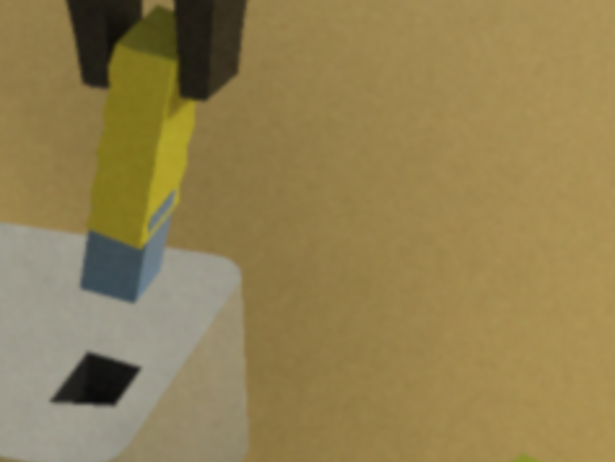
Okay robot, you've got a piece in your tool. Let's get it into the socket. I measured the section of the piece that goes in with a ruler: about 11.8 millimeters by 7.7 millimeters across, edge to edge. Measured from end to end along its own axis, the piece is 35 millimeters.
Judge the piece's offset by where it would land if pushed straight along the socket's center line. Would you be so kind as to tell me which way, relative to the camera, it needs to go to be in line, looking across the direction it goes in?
Away from the camera
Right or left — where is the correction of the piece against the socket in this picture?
Left
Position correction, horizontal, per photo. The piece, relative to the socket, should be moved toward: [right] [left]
Left
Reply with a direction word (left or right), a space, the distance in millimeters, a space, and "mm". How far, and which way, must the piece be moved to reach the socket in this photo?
left 5 mm
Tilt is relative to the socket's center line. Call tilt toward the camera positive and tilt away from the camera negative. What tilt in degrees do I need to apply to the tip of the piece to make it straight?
+5.5°
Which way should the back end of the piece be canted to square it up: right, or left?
It should be canted left.
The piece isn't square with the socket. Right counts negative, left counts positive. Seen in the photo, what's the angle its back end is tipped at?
-13.1°
